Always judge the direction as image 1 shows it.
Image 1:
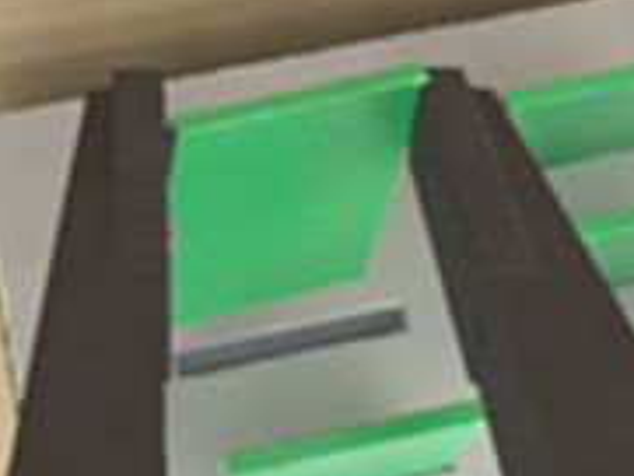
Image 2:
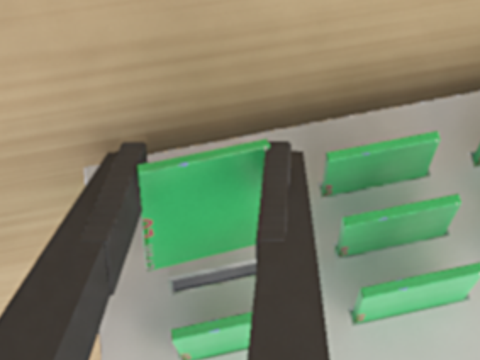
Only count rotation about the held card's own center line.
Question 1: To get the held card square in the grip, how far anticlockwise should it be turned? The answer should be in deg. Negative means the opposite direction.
-19
